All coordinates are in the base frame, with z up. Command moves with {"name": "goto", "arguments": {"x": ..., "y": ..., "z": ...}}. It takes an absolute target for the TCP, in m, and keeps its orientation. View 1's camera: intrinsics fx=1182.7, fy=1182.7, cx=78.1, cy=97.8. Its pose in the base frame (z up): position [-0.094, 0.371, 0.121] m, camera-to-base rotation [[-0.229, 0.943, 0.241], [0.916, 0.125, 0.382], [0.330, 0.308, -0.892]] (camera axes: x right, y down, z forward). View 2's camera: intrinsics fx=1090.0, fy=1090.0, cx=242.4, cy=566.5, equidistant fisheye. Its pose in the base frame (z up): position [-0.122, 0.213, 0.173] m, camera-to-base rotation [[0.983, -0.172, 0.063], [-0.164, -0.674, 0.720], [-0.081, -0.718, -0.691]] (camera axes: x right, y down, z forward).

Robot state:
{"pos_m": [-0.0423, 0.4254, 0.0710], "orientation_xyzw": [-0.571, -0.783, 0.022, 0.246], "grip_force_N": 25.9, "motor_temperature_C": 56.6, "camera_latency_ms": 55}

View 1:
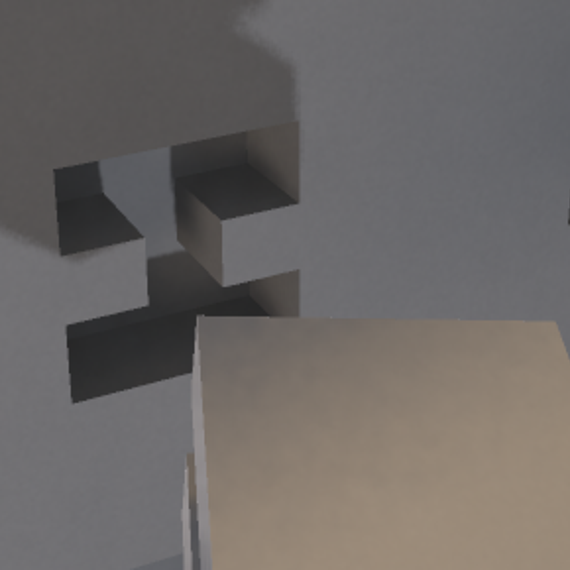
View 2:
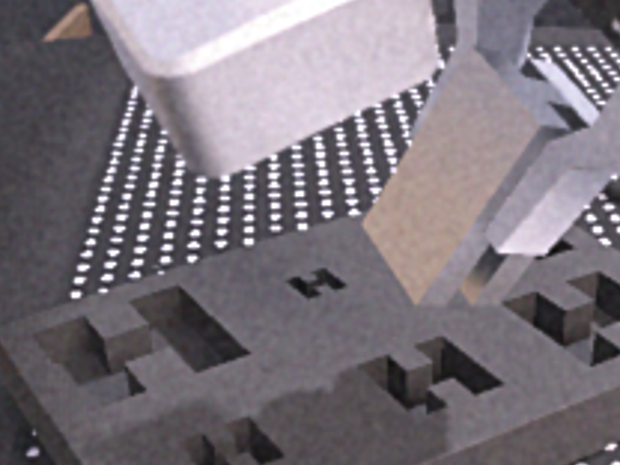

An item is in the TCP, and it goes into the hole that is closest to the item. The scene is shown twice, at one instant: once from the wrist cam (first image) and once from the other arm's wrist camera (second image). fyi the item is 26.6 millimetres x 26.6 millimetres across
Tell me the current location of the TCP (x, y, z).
[-0.0423, 0.4254, 0.0710]
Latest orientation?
[-0.571, -0.783, 0.022, 0.246]
